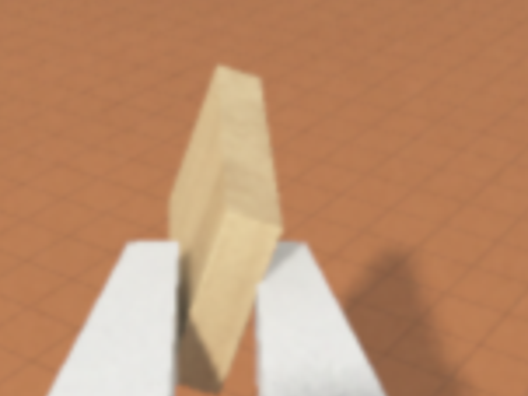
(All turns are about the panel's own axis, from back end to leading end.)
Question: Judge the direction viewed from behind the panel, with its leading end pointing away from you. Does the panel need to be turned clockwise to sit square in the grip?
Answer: no
